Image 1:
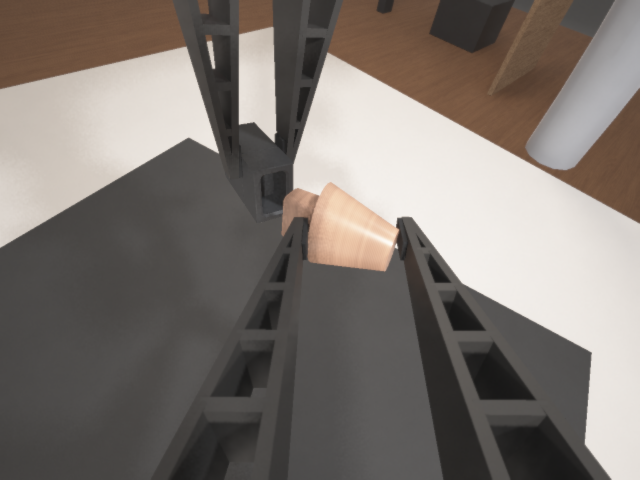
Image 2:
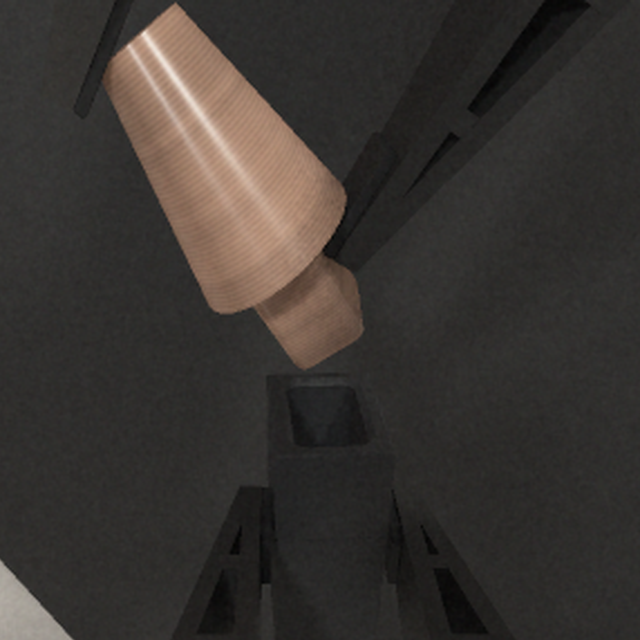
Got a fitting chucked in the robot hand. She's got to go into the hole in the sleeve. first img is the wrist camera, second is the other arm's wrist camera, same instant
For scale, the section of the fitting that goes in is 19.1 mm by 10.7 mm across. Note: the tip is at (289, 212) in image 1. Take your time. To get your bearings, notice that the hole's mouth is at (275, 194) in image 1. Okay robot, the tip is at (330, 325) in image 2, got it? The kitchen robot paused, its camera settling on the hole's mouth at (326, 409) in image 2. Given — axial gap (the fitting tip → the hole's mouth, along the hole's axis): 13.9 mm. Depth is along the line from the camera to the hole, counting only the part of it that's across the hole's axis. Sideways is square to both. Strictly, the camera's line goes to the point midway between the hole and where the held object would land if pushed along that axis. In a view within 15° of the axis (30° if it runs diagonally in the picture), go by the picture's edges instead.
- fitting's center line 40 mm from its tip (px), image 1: (384, 248)
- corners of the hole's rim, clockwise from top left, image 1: (261, 177), (287, 171), (287, 209), (263, 216)
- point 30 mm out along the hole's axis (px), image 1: (308, 236)
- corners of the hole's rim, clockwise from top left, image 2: (286, 381), (353, 379), (371, 441), (295, 444)
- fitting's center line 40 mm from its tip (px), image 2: (152, 61)
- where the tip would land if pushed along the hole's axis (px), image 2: (326, 410)
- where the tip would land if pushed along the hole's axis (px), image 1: (274, 194)

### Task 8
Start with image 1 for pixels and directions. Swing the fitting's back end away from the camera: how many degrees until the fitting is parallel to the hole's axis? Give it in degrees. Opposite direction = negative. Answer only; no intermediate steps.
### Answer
-19.8

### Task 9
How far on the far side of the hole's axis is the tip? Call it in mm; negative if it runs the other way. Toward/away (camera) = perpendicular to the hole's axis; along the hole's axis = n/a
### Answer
0

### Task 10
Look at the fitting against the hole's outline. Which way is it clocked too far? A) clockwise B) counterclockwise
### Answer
A

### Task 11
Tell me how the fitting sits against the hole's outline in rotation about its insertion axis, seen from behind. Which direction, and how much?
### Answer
Clockwise, 5.2 degrees

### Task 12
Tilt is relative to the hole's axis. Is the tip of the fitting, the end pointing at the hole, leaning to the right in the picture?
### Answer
No

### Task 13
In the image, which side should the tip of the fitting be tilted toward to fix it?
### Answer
Right

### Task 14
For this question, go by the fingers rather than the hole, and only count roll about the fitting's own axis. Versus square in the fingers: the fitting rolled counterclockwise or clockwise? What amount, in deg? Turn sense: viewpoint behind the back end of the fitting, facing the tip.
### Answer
clockwise, 17.8 deg

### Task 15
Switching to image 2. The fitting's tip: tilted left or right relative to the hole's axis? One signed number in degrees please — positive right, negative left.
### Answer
+33.8

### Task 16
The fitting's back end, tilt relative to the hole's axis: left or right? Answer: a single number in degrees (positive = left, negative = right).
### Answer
+33.8
